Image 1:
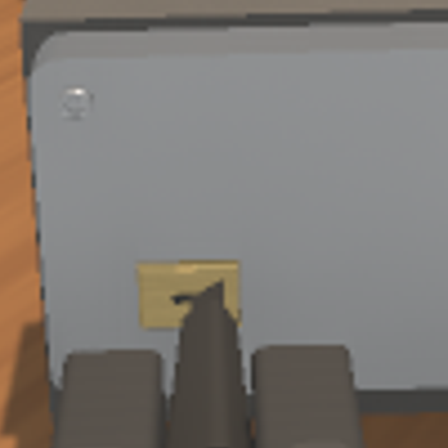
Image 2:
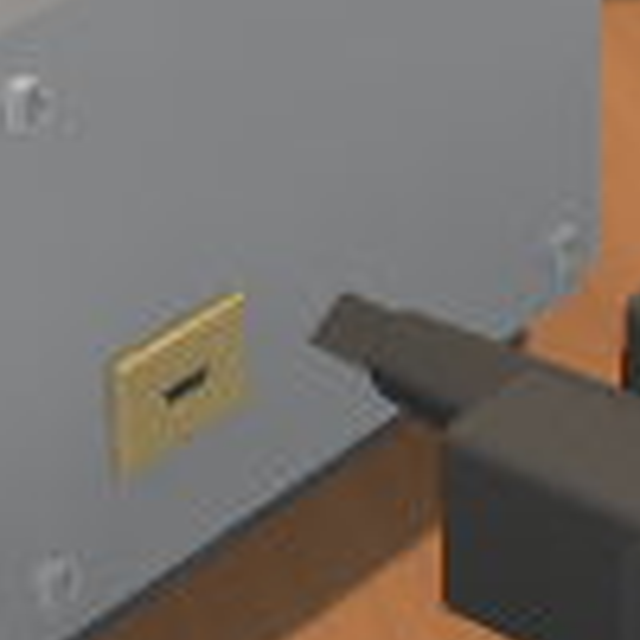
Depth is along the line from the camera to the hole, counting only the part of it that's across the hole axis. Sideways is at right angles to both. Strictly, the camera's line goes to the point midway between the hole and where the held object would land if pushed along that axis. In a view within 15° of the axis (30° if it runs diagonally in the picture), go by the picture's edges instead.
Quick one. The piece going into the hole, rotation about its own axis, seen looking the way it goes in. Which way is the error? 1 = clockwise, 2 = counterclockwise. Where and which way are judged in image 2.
2

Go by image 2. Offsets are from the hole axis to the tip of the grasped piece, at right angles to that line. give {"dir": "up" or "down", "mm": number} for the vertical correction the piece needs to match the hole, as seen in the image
{"dir": "down", "mm": 7.9}

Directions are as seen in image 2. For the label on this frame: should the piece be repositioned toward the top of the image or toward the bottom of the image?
Bottom

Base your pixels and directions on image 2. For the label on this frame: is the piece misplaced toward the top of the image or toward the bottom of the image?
Top

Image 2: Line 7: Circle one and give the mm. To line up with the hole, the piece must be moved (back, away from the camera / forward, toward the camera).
Back, away from the camera, 3.1 mm
